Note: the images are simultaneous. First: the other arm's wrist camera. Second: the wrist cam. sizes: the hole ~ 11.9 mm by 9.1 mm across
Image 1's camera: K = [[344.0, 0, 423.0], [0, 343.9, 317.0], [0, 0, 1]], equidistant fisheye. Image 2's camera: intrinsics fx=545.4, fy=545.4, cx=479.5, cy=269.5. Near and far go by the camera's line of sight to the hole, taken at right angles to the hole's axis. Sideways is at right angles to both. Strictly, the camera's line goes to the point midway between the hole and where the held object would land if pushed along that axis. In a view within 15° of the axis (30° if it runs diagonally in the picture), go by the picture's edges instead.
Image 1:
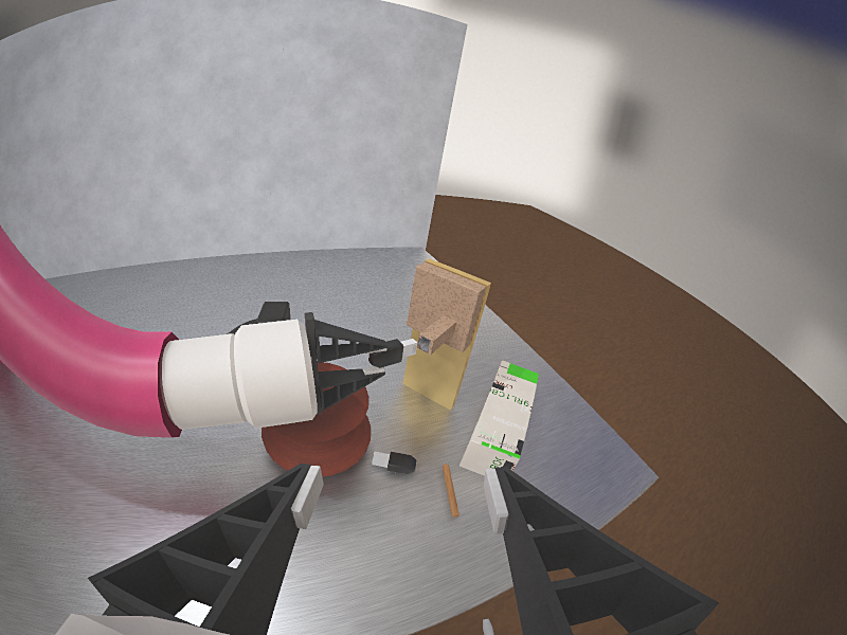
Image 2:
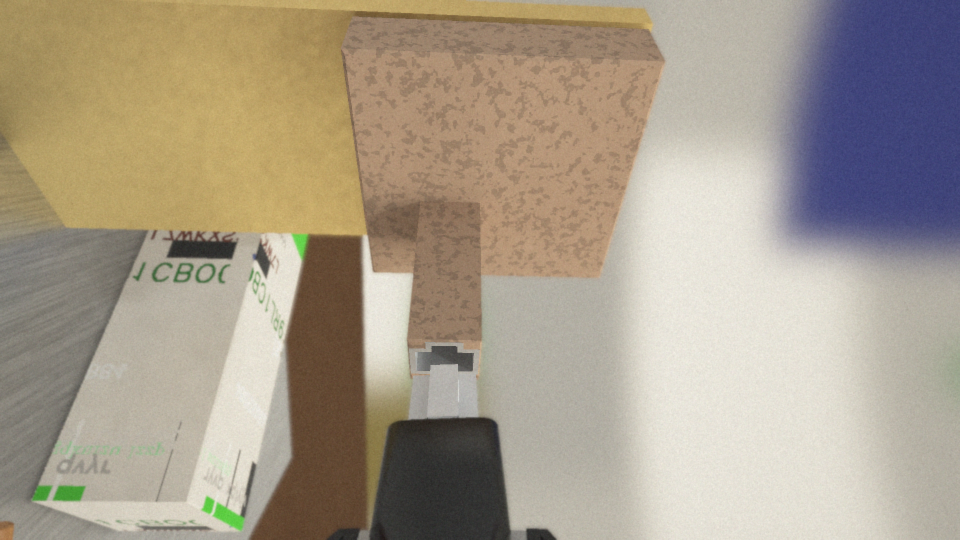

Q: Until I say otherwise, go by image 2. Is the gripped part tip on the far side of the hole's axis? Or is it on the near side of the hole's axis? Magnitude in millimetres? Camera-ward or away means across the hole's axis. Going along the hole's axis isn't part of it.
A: near side, 4.8 mm
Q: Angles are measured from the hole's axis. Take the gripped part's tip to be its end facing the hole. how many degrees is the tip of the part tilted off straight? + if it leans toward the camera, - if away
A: -23°
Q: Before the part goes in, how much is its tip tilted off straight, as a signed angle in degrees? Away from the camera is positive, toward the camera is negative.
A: +23°
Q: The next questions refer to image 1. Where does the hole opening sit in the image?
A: [424, 344]
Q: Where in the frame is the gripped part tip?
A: [414, 346]
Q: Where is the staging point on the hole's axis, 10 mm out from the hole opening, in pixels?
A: [418, 349]
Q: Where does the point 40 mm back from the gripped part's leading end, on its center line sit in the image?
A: [371, 357]
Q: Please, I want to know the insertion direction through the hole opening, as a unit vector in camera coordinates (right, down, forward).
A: [0.52, -0.37, 0.77]
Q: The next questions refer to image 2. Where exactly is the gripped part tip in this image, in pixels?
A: [445, 388]
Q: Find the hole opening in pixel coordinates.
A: [444, 361]
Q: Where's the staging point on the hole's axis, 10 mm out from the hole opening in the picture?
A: [442, 405]
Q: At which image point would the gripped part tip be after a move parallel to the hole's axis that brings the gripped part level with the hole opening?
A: [446, 348]
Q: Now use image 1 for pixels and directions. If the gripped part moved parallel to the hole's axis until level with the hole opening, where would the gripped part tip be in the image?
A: [420, 341]
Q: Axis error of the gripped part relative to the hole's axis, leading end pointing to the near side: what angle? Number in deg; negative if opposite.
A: 11
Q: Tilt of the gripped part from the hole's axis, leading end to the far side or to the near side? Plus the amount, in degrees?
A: near side, 11°
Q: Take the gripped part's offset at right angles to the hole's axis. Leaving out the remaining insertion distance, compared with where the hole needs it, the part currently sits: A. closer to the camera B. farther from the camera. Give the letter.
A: B
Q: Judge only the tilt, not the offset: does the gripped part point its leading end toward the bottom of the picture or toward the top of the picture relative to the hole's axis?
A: down
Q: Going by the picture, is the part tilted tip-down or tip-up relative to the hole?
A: tip-down
